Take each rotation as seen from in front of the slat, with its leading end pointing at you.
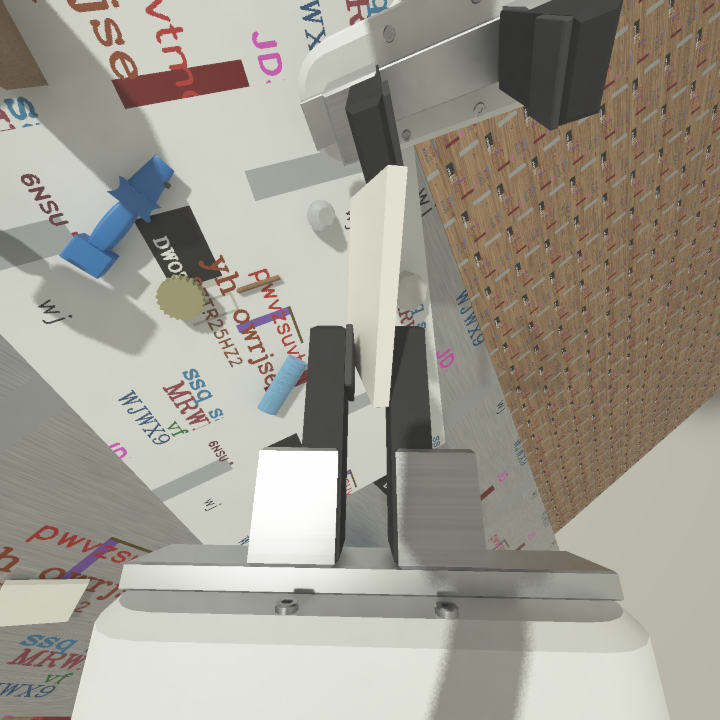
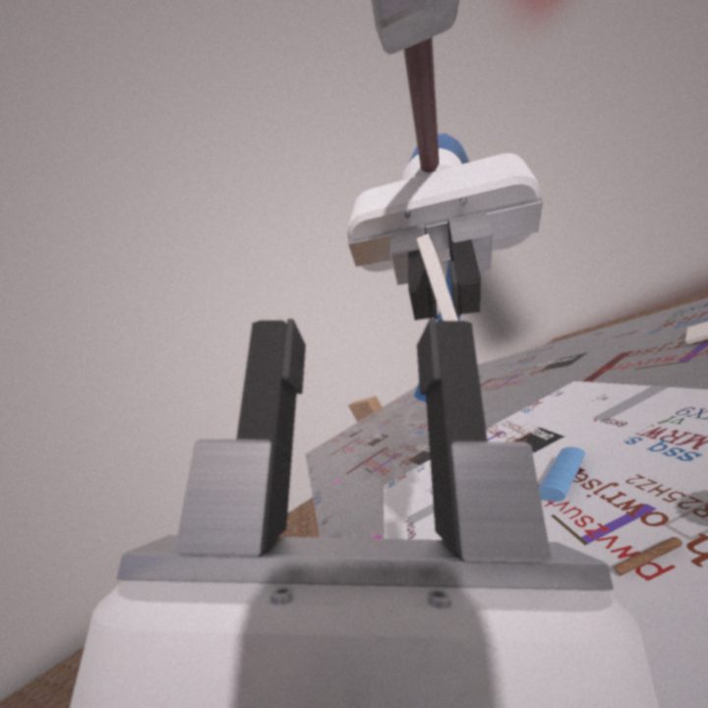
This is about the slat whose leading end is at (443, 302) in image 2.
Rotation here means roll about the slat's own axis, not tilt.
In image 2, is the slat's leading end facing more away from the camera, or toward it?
Toward

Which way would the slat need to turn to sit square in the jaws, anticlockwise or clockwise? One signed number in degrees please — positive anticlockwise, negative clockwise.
-12
